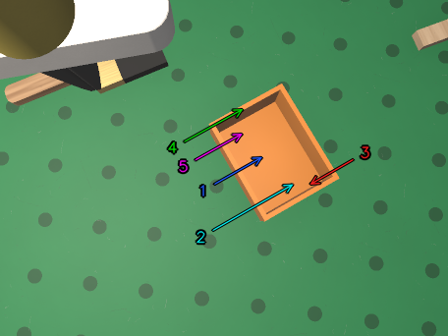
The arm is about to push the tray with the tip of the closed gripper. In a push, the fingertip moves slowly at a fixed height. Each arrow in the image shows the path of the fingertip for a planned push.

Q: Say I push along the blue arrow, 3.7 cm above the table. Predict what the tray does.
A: It slides along with almost no turn.

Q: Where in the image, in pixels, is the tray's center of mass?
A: (270, 155)

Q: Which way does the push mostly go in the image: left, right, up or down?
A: right
